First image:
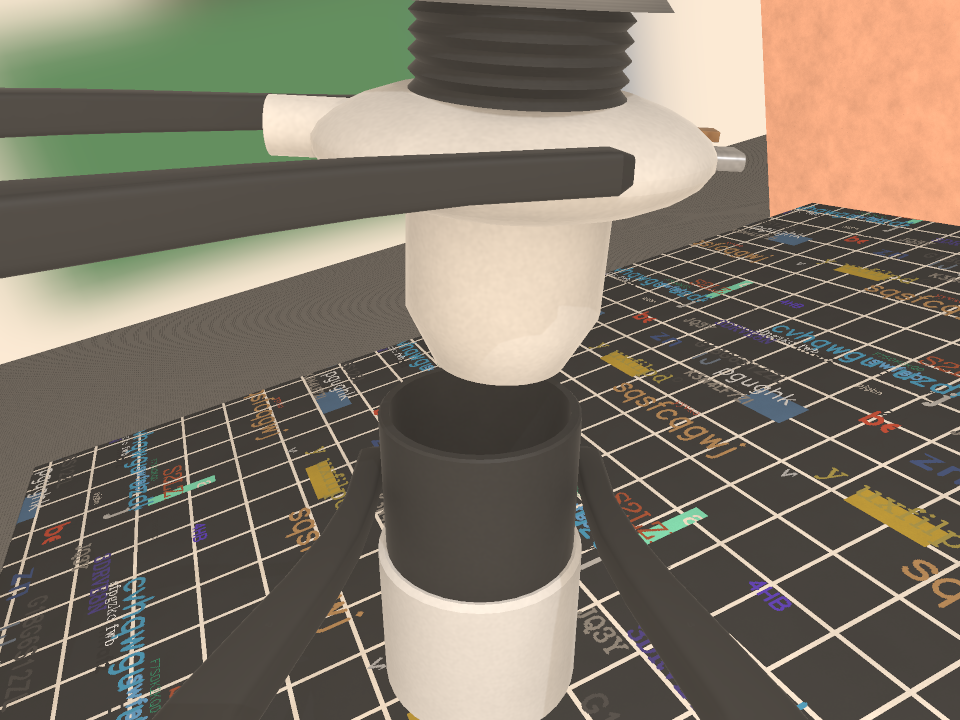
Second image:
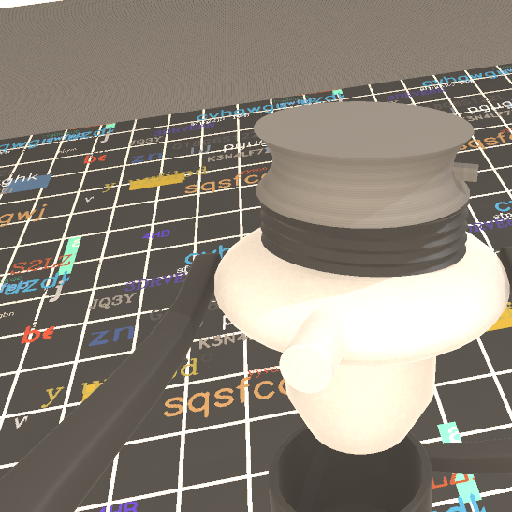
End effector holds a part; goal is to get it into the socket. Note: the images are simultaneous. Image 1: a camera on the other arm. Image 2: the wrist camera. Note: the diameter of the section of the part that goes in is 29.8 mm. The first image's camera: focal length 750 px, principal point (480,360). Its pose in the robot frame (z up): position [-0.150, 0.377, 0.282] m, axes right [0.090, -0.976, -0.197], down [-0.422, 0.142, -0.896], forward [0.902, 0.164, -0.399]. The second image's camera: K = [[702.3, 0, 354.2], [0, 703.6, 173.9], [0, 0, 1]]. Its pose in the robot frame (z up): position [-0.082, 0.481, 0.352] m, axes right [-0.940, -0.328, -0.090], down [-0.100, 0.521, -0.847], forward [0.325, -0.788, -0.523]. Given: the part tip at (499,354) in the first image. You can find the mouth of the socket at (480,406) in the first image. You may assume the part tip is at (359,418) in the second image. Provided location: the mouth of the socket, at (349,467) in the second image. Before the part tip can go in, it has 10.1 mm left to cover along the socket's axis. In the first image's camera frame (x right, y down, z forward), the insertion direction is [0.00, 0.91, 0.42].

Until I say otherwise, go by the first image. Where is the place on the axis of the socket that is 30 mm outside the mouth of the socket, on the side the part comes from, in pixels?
(480,229)
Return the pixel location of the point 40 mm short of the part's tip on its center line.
(516,88)
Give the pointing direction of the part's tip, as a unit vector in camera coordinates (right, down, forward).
[-0.05, 0.90, 0.44]
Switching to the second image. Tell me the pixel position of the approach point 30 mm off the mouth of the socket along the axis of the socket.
(345,343)
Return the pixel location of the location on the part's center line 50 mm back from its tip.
(362,188)
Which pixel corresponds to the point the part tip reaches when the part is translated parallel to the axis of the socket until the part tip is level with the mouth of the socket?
(360,457)
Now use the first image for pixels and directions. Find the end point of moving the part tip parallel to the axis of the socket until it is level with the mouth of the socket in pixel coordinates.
(498,410)
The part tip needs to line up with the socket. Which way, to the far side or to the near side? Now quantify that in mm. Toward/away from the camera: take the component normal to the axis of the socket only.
far side, 1 mm
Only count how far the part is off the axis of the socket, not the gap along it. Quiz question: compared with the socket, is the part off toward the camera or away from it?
Toward it
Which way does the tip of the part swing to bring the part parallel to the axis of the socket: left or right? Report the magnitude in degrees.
right, 3°
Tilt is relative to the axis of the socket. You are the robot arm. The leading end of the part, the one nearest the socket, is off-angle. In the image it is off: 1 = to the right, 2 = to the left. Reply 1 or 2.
2
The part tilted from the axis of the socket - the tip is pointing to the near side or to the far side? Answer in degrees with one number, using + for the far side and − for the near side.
1
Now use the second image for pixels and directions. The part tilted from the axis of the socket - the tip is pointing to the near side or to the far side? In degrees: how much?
near side, 2°
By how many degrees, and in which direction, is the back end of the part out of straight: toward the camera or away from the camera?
2°, away from the camera
